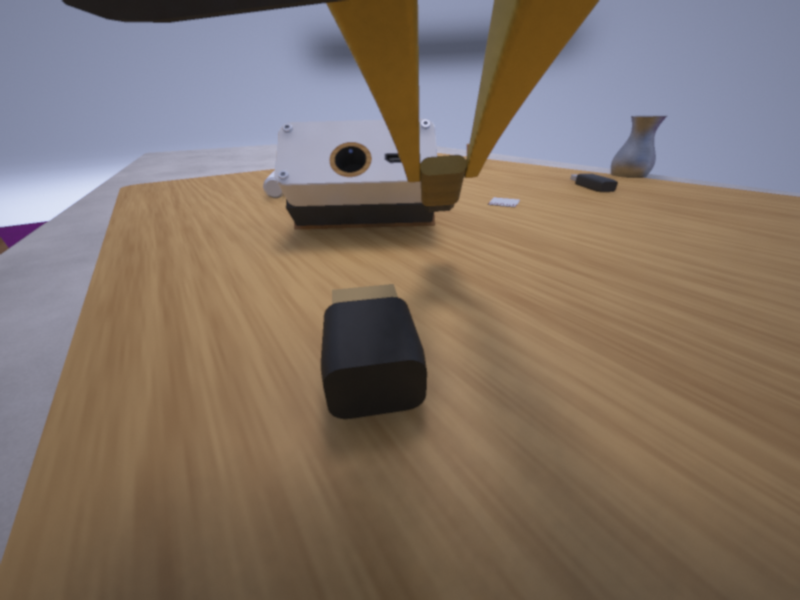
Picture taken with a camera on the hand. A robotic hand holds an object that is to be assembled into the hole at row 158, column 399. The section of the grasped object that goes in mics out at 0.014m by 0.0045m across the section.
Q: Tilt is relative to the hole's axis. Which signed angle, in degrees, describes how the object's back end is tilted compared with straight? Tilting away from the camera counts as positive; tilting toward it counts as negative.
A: -7°

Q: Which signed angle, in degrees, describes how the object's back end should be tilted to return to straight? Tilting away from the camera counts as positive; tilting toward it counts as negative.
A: +7°

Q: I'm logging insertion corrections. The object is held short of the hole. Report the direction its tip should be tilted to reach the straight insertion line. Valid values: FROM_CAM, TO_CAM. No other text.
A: TO_CAM

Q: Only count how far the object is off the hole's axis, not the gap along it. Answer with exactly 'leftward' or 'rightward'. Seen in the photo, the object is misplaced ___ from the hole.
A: rightward

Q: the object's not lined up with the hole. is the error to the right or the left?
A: to the right

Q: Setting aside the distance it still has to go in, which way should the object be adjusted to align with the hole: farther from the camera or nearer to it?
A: Farther

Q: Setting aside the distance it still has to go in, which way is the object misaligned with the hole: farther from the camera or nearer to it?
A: Nearer

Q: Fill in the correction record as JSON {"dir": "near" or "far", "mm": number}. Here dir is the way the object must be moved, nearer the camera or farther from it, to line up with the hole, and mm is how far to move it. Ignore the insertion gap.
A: {"dir": "far", "mm": 35.9}

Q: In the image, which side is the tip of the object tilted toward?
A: Right
